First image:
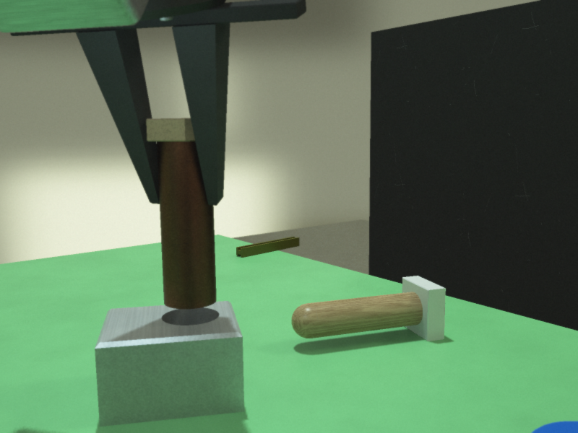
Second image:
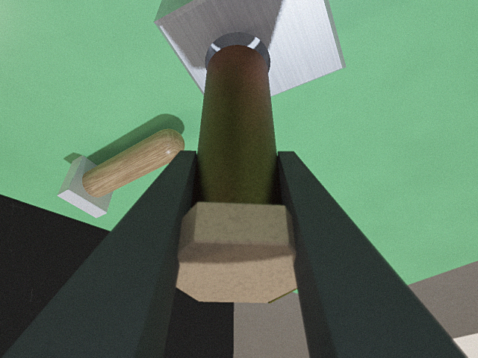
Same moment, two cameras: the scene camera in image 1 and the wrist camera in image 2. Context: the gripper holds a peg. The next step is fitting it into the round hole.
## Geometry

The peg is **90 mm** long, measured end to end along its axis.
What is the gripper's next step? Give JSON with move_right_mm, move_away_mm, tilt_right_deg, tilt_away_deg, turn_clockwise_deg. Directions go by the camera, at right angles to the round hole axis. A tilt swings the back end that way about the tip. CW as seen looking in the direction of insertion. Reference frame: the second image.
{"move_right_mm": 0.2, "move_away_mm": -0.1, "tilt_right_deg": 0, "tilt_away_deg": 0, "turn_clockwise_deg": 0}
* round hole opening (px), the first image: [190, 315]
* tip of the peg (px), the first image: [190, 301]
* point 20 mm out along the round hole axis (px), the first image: [189, 277]
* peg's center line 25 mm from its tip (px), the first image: [188, 252]
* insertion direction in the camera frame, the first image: [0.01, 0.99, 0.15]
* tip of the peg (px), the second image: [237, 74]
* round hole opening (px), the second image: [237, 64]
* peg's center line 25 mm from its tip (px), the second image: [237, 111]
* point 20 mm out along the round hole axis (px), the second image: [237, 91]
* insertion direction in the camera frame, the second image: [0.00, -0.76, 0.65]
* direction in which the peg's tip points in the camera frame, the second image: [0.00, -0.76, 0.65]
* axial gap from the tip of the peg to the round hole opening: 7.5 mm
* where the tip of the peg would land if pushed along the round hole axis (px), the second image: [237, 64]
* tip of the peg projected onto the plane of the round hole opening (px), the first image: [191, 315]
